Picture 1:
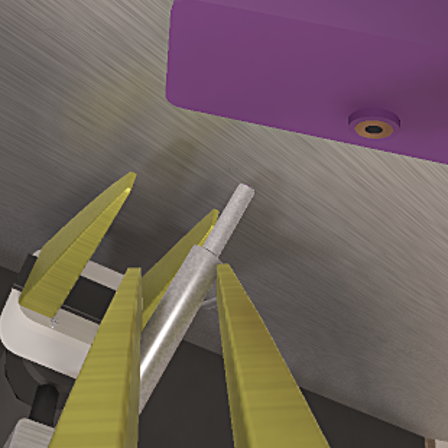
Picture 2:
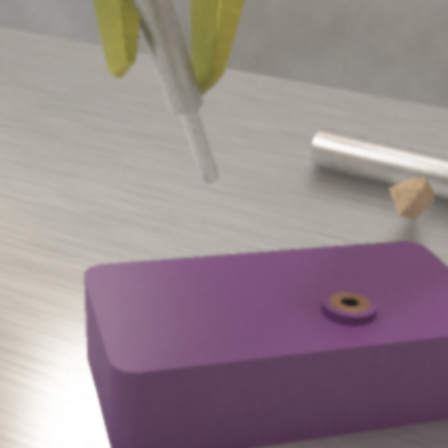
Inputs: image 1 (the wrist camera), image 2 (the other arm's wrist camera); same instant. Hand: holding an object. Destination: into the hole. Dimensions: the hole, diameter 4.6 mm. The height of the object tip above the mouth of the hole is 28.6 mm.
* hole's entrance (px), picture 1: (373, 129)
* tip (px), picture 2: (211, 180)
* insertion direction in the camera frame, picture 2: [-0.07, 0.87, 0.48]
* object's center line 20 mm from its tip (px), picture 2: (183, 97)
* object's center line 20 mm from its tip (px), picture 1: (203, 263)
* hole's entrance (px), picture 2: (349, 302)
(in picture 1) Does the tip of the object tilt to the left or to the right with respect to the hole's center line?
right
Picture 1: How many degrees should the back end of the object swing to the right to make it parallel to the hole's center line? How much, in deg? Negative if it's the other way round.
+20
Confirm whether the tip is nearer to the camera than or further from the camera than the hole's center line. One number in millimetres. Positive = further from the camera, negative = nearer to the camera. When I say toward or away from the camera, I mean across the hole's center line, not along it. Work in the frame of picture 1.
-17.4
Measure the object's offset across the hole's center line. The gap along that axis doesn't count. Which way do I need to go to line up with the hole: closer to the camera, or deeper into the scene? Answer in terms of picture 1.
Deeper into the scene.
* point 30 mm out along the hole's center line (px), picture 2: (367, 183)
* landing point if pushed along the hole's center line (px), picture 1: (261, 85)
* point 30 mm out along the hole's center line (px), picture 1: (375, 238)
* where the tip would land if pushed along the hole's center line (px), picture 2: (205, 294)
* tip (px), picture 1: (247, 187)
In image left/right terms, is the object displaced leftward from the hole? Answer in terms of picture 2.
Yes
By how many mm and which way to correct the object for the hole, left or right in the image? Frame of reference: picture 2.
34.0 mm right
